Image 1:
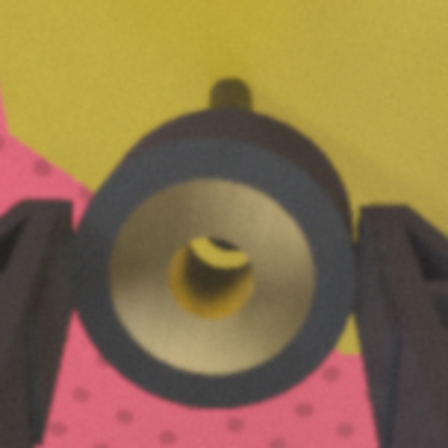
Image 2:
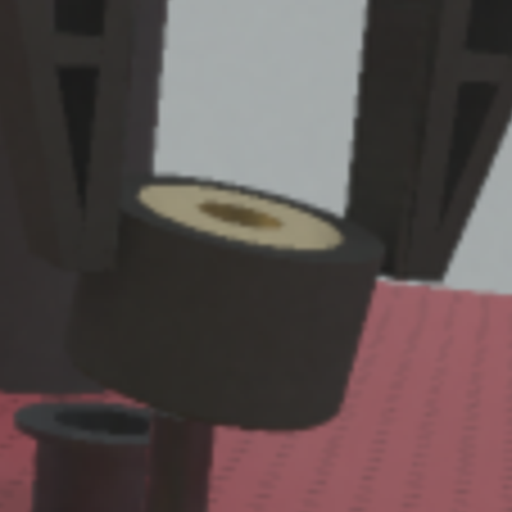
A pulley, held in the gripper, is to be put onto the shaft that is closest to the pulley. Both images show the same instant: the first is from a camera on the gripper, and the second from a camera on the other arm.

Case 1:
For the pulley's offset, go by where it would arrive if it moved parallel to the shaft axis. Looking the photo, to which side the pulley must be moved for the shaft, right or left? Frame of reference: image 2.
Left

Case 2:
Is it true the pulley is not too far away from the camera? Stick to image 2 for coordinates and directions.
Yes

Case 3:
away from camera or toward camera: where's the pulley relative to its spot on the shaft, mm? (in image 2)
toward camera, 1 mm

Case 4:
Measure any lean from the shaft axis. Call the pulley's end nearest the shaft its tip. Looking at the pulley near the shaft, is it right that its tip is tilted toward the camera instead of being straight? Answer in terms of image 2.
No

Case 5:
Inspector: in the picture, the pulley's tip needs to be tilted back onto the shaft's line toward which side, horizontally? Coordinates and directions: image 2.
Right

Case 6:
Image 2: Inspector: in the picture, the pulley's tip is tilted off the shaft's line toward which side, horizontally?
Left

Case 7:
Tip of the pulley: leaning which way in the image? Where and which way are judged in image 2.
Left
